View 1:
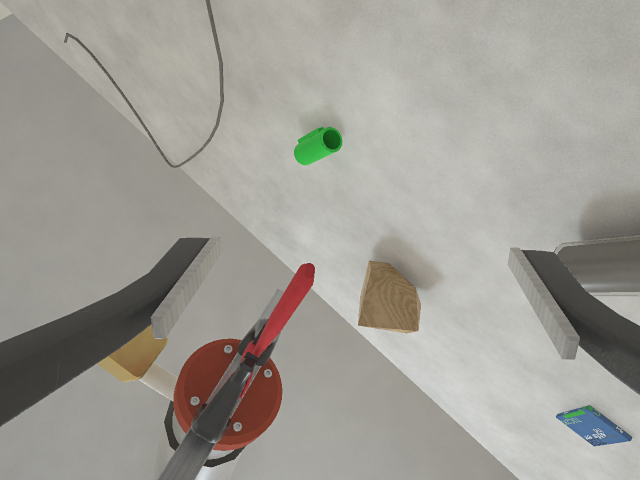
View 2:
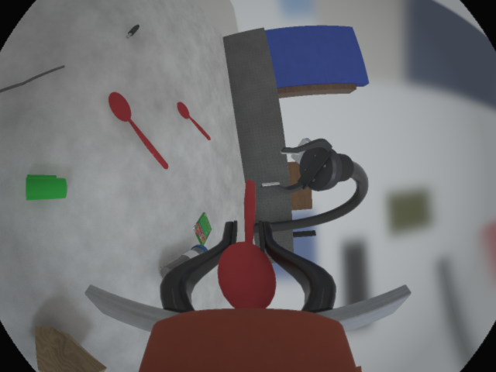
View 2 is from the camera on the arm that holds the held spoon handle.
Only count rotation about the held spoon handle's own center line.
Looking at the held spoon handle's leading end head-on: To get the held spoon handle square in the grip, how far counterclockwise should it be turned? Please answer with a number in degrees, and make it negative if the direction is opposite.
-20.8
